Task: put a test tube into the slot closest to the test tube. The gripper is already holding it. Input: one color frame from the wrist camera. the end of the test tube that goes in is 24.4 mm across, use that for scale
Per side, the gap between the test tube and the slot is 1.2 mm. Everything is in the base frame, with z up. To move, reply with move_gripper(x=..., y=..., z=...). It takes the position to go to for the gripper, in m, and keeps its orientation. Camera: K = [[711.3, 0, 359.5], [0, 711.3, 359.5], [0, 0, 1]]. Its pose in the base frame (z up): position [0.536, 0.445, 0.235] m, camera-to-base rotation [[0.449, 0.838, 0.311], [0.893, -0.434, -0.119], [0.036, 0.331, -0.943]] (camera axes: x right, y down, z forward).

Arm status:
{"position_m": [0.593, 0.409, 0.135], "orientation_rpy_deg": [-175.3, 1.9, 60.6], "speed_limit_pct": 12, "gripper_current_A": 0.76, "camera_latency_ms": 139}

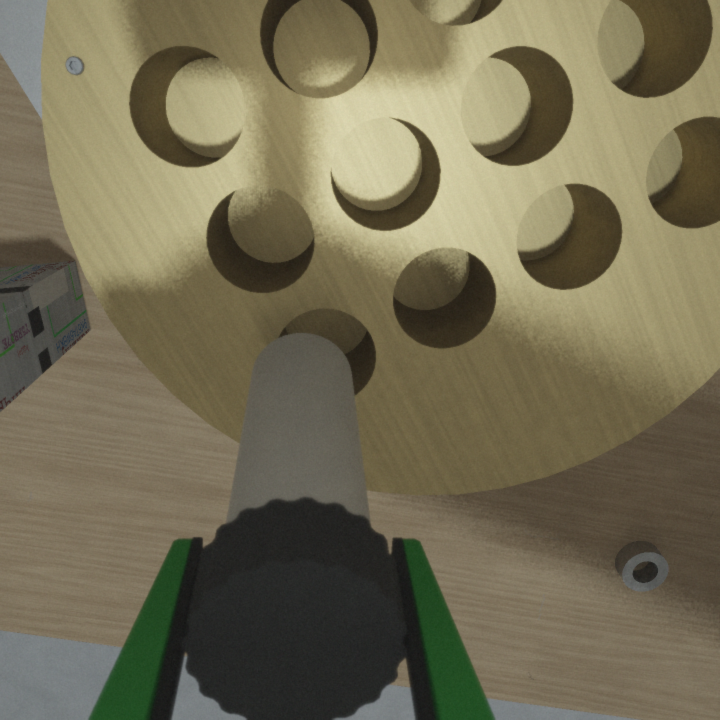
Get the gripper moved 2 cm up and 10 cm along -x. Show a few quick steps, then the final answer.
Now at [0.593, 0.409, 0.135]
Move by [-0.100, 0.000, 0.020]
x: 0.593 - 0.100 = 0.493
y: 0.409 + 0.000 = 0.409
z: 0.135 + 0.020 = 0.155
So: move_gripper(x=0.493, y=0.409, z=0.155)
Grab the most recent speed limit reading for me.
12%
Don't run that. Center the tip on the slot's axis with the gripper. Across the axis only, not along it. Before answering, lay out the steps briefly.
Now at [0.593, 0.409, 0.135]
Move by [0.002, 0.005, 0.000]
x: 0.593 + 0.002 = 0.595
y: 0.409 + 0.005 = 0.414
z: 0.135 + 0.000 = 0.135
So: move_gripper(x=0.595, y=0.414, z=0.135)
